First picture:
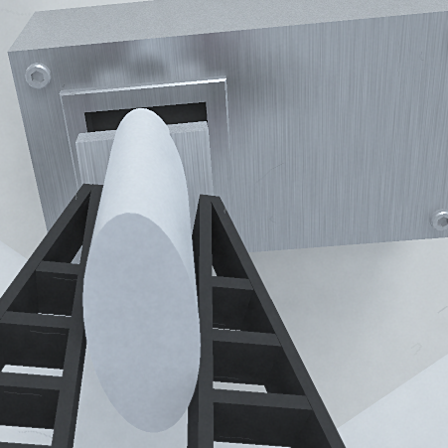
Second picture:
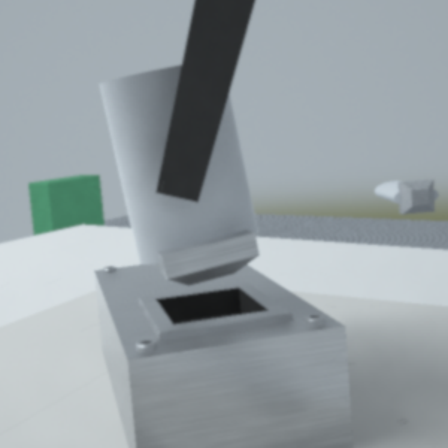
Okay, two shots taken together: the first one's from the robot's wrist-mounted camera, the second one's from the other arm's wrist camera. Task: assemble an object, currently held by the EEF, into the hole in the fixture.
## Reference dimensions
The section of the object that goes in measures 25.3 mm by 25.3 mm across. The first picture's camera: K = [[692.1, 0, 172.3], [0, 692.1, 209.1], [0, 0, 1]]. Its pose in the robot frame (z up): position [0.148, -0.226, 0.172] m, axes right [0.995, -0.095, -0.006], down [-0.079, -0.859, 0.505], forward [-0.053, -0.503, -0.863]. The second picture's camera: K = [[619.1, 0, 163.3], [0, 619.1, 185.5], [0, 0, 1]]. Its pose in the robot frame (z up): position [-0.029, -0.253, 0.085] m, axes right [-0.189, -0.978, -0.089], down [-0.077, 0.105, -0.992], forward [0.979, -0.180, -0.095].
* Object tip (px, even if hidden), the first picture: (149, 178)
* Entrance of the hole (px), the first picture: (151, 162)
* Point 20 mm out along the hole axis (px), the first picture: (148, 207)
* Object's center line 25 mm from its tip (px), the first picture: (147, 228)
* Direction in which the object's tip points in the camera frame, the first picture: [-0.01, -0.40, 0.92]
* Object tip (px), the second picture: (205, 275)
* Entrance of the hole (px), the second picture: (209, 304)
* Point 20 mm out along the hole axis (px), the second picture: (203, 234)
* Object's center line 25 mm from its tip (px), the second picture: (186, 188)
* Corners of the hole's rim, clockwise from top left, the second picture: (155, 298), (239, 287), (269, 310), (173, 324)
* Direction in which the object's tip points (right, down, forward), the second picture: [0.21, 0.97, 0.09]
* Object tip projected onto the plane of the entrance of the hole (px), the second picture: (208, 304)
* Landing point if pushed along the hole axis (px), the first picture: (151, 160)
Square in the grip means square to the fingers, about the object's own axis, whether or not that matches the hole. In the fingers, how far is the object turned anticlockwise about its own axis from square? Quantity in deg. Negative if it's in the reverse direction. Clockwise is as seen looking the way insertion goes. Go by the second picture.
12
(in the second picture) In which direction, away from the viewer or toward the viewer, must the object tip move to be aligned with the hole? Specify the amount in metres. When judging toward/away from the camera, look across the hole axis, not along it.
0.0001 m away
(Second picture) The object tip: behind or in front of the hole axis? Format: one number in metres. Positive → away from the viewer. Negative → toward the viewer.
-0.0001
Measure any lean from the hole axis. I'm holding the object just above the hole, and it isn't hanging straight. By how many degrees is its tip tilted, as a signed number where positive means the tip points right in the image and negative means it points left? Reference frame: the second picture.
7°
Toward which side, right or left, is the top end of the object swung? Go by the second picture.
left
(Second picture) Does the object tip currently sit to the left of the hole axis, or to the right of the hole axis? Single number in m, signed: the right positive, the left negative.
-0.0003
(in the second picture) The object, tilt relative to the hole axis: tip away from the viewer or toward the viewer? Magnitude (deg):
0°
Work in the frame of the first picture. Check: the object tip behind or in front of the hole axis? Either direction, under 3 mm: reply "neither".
neither
